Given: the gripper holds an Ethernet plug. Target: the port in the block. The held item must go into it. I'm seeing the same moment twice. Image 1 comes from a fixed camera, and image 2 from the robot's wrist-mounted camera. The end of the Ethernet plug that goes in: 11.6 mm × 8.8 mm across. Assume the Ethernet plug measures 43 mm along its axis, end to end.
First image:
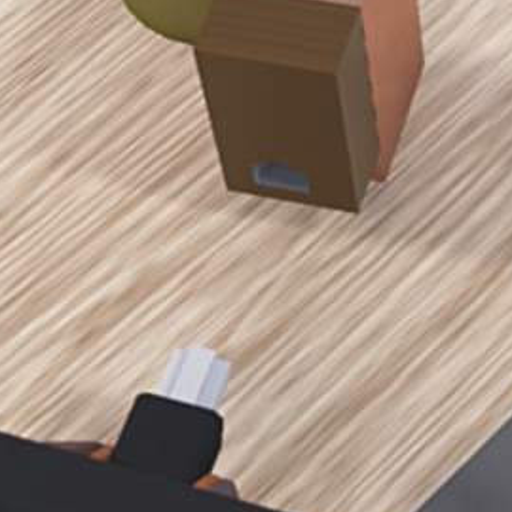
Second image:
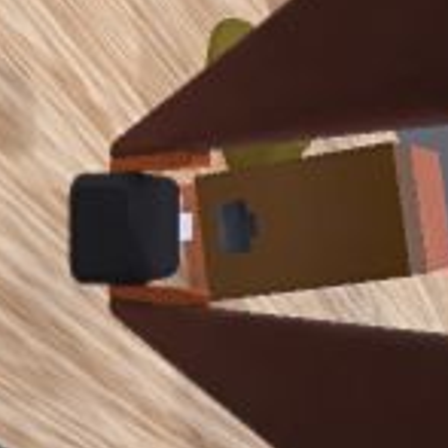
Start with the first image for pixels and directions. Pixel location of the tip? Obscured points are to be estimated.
[202, 364]

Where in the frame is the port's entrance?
[280, 178]

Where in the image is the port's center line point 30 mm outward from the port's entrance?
[238, 292]

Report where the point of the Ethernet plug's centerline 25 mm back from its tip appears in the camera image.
[163, 459]

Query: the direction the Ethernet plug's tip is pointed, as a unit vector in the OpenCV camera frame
[0.22, -0.68, 0.70]

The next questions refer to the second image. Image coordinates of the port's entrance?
[234, 227]

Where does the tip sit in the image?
[164, 225]

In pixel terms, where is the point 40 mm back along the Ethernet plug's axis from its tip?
[103, 229]

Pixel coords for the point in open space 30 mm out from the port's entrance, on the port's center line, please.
[181, 228]

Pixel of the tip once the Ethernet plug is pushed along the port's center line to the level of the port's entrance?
[259, 224]

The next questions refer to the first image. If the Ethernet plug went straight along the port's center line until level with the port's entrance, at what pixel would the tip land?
[277, 160]

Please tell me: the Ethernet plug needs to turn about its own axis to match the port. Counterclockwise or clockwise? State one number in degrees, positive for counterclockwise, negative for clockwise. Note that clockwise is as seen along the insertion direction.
8

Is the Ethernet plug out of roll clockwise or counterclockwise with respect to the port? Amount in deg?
Clockwise, 8°

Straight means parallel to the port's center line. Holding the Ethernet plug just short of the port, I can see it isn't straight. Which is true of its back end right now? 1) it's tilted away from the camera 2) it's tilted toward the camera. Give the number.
2

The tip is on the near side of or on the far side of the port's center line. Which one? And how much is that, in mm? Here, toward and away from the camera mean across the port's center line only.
Near side, 6.2 mm

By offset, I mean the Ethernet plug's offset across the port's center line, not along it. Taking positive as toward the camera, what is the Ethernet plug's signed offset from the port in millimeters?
+6.2 mm

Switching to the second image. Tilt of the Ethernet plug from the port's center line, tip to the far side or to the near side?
Far side
